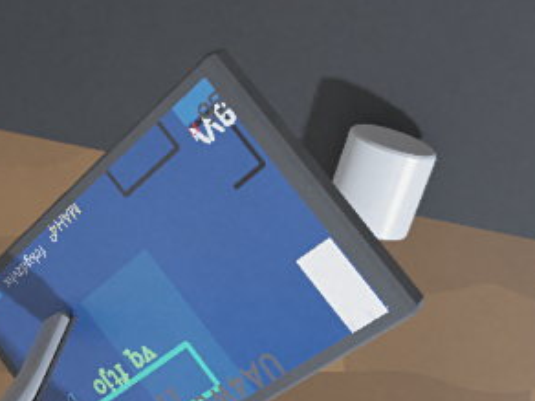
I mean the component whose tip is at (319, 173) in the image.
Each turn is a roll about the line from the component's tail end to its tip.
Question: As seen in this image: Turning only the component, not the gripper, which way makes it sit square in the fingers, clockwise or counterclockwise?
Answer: counterclockwise
